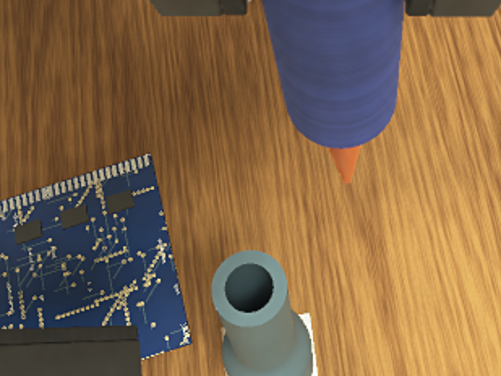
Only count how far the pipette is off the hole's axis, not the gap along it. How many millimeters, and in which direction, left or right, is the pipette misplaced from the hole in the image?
20.8 mm, right
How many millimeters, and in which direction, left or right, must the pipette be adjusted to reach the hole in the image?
20.8 mm, left
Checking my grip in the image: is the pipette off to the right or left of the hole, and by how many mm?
Right, 20.8 mm
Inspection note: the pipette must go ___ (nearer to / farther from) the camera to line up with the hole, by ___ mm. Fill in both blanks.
Nearer to, 10.7 mm
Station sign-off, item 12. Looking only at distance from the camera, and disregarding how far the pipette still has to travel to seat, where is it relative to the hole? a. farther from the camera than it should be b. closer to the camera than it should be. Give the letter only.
a
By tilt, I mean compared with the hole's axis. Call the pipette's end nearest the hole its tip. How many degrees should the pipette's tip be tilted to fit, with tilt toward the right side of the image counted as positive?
-2°
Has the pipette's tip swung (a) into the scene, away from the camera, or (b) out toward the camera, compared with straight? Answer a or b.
a
